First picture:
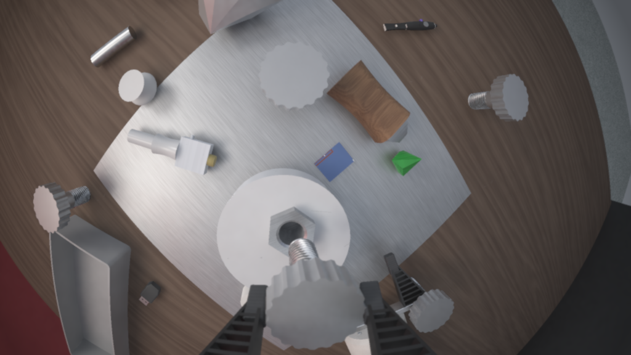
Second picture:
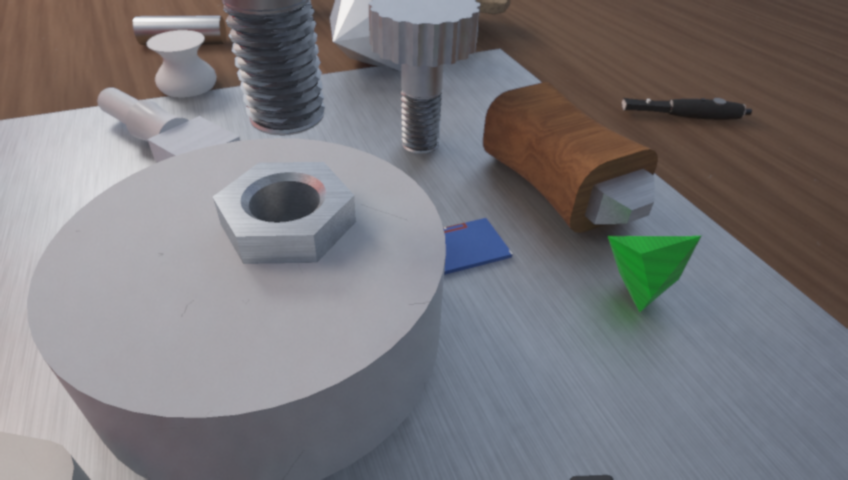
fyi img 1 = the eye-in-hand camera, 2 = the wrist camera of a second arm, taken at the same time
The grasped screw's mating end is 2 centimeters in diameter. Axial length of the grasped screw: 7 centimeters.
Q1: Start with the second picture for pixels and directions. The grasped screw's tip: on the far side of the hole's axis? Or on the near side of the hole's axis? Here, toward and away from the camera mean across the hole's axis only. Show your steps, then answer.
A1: The second picture: leading end at [287, 116], hole at [283, 195]
The first picture: leading end at [301, 250], hole at [291, 234]
Let g be the gap along the axis, d the offset away from the second picture's camera, and s the offset to the right in the second picture
s ≈ 4.5 mm
In the second picture it looks 20.2 mm out along the axis: 0.81 g + 0.59 d - 0.01 s = 20.2
In the first picture it looks 11.6 mm out along the axis: 0.39 g - 0.8 d - 0.46 s = 11.6
Solving: g = 27.6 mm, d = -3.6 mm
Answer: near side
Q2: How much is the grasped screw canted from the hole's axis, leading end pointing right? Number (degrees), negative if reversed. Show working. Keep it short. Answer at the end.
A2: Leading end at [287, 116]
20 mm back along its center line: [274, 41]
If it were straight, that would be at [275, 40]
The difference has a component of 1.3 px left
At about 4.34 px/mm, that's 1.3 / 4.34 = 0.3 mm
Its back end leans asin(0.3 / 20) = 1° that way, so its leading end points right
Answer: +1
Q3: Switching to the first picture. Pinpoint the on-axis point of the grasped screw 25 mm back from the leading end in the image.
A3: [306, 269]
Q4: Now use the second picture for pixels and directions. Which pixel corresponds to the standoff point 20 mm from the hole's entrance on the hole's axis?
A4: [273, 137]
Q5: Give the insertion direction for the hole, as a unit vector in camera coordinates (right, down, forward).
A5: [-0.02, 0.75, 0.66]
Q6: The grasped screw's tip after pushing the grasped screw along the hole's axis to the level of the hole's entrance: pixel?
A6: [300, 201]
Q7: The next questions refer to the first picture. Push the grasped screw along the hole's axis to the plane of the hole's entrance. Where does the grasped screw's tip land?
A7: [298, 235]
